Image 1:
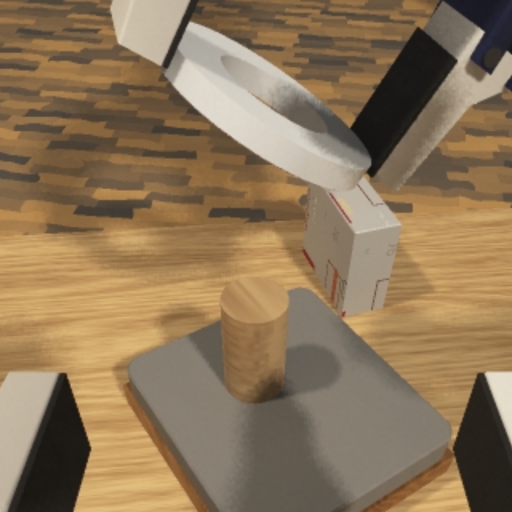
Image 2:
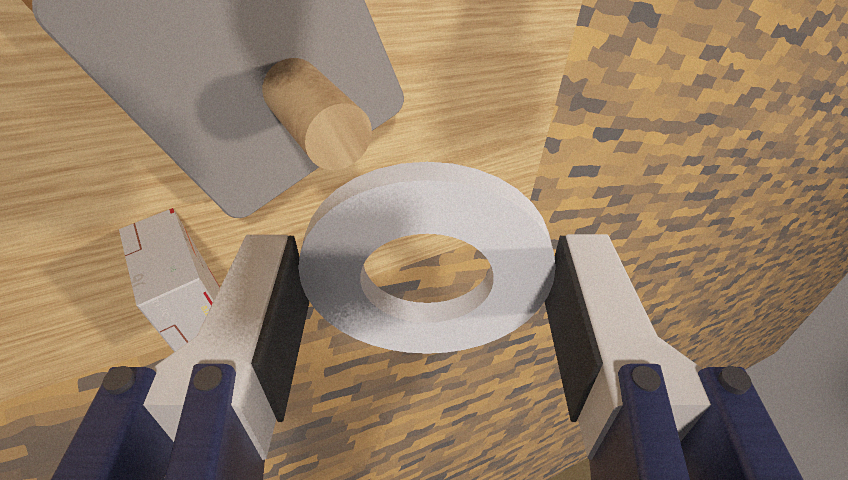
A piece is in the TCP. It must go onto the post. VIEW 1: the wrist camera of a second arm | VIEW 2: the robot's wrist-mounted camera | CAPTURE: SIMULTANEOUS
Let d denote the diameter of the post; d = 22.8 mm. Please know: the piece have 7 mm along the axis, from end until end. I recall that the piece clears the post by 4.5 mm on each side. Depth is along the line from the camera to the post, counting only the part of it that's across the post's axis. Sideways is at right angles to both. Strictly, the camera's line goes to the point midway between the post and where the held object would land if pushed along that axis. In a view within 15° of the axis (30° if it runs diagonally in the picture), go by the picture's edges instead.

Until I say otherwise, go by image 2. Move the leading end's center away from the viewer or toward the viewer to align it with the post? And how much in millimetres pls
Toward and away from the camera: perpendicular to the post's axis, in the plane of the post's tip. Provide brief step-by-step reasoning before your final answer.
Image 2: leading end at (427, 262), post at (339, 138)
Image 1: leading end at (262, 117), post at (254, 299)
Let g be the gap along the axis, d the offset away from image 2's camera, and s the offset to the right in image 2
s ≈ -5.3 mm
In image 2 it looks 36.0 mm out along the axis: 0.58 g + 0.82 d + 0.02 s = 36.0
In image 1 it looks 1.9 mm across the axis (right is positive): -0.67 d - 0.74 s = 1.9
Solving: g = 58.0 mm, d = 3.0 mm
Answer: toward, 3.0 mm

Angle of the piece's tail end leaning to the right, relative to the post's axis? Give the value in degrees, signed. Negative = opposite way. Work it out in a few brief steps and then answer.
Leading end at (427, 262)
10 mm back along its center line: (427, 293)
If it were straight, that would be at (449, 287)
The difference has a component of 20.1 px to the left
At about 4.26 px/mm, that's 20.1 / 4.26 = 4.7 mm
Its tail end leans asin(4.7 / 10) = 28° that way, so its leading end points to the right
Answer: -28

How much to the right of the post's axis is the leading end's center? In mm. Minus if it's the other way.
-5.3
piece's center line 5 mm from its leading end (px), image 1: (272, 99)
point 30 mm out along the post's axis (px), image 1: (255, 222)
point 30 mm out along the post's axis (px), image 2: (383, 184)
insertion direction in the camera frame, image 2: [-0.52, -0.57, 0.63]
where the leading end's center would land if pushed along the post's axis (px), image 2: (332, 155)
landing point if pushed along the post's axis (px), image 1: (260, 287)

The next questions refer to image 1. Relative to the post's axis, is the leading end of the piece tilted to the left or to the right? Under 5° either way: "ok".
left

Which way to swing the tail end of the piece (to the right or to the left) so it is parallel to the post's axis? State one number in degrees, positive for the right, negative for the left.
-30
